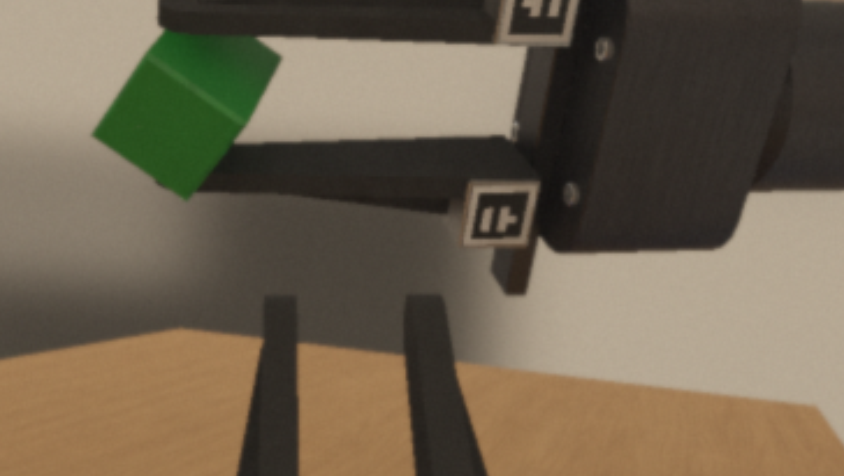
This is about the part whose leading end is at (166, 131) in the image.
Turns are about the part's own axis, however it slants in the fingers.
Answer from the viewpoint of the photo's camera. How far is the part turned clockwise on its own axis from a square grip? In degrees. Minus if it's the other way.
30.4
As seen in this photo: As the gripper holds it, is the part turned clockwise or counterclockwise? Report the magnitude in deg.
30.4 degrees clockwise
